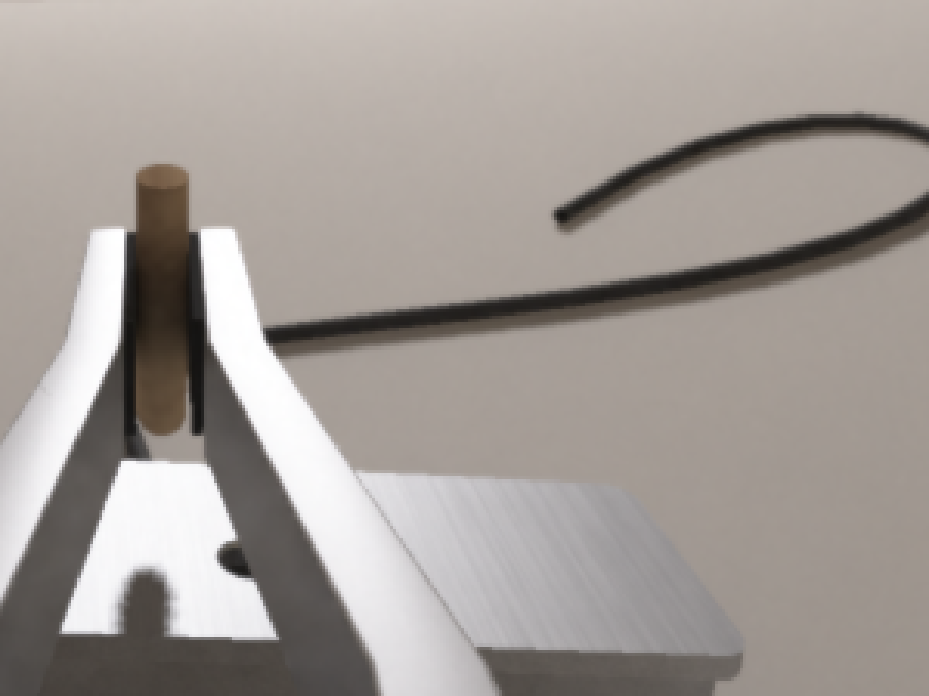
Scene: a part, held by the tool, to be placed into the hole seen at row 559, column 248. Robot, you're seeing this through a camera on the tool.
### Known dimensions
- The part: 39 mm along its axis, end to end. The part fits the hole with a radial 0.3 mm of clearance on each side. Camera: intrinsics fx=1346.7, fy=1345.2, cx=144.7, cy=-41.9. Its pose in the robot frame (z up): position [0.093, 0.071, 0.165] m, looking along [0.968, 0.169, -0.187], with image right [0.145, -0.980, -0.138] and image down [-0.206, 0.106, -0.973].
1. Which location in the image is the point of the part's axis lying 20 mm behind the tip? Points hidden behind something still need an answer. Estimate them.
(162, 304)
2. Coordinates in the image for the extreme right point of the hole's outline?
(277, 564)
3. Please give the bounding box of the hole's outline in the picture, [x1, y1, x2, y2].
[220, 542, 277, 577]
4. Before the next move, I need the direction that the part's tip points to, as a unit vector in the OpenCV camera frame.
[0.00, 0.95, 0.30]
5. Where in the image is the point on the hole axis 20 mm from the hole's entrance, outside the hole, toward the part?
(266, 417)
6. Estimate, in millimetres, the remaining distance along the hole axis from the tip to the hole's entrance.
9.8 mm
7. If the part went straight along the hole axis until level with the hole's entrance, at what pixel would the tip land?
(154, 495)
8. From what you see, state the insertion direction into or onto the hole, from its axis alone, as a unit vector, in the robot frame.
[-0.05, 0.23, -0.97]
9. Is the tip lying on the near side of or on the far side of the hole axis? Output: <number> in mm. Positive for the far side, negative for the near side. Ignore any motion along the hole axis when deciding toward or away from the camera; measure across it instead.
11.4
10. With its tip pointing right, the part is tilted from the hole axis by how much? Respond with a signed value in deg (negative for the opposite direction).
5
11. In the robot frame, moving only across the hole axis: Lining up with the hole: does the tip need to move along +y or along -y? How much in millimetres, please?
13.6 mm -y
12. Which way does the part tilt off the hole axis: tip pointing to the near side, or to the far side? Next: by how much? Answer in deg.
8° to the far side
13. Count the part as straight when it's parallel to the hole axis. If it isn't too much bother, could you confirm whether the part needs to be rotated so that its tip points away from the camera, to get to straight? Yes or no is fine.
No
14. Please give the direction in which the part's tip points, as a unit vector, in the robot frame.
[0.10, 0.15, -0.98]
